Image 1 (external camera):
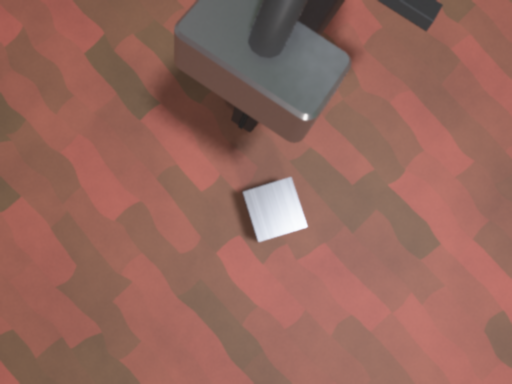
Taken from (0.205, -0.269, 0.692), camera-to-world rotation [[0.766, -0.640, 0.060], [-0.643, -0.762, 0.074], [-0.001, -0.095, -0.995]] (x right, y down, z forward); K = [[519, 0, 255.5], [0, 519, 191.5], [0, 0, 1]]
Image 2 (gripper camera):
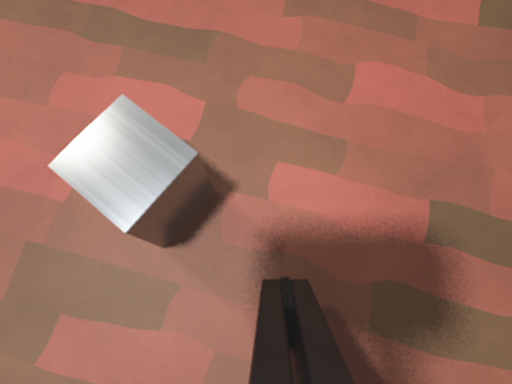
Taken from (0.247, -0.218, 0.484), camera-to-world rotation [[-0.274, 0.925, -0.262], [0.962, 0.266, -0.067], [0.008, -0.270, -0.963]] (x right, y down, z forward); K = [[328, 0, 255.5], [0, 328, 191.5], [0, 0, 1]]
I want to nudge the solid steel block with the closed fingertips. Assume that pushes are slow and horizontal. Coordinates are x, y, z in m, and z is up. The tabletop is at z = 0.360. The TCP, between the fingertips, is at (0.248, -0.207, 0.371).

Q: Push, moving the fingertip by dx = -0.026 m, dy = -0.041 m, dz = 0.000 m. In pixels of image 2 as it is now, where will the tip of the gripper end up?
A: (190, 190)

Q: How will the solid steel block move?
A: It slides, and turns counterclockwise by about 20° (seen from above).
